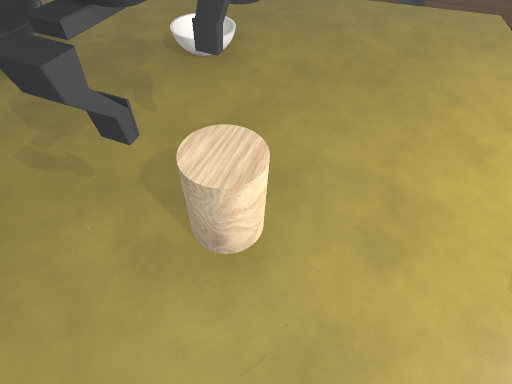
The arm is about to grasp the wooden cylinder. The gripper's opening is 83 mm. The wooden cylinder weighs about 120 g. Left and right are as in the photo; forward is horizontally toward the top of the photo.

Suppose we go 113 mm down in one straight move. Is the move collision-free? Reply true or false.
false
